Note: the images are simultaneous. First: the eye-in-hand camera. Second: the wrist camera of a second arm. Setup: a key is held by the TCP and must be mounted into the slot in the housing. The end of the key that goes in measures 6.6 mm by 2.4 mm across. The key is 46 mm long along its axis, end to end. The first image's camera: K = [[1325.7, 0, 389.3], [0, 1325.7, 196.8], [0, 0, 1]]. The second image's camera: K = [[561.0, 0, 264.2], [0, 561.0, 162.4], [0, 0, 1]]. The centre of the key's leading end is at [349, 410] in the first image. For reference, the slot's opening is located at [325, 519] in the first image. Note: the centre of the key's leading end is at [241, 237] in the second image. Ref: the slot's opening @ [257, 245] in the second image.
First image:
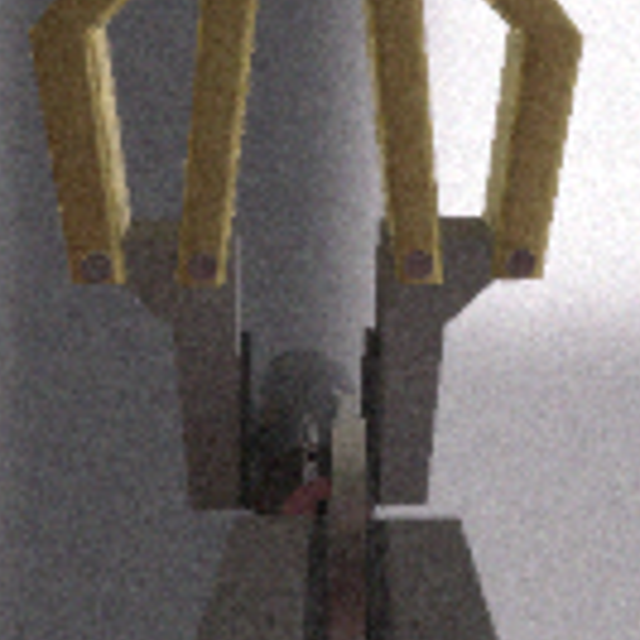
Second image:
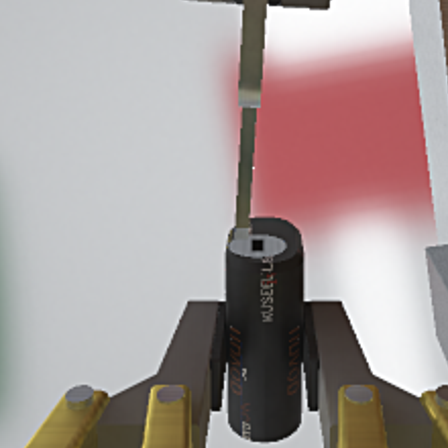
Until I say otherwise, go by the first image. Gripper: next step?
Swing the key's back end 4 deg right, pivoting on its tip. Shift the key 5 mm left and 20 mm away from the camera. Then slide it straight in.
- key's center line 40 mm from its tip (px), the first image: [347, 562]
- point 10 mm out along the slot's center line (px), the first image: [328, 554]
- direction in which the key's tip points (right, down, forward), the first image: [-0.03, -0.23, 0.97]
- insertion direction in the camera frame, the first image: [-0.09, -0.23, 0.97]
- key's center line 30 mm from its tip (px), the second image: [252, 67]
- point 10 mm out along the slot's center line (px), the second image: [257, 202]
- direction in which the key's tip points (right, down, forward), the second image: [-0.07, 0.97, 0.25]
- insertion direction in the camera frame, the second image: [0.00, 0.97, 0.25]
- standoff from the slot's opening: 10 mm
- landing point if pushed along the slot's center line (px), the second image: [242, 289]
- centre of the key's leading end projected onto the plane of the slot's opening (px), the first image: [344, 382]
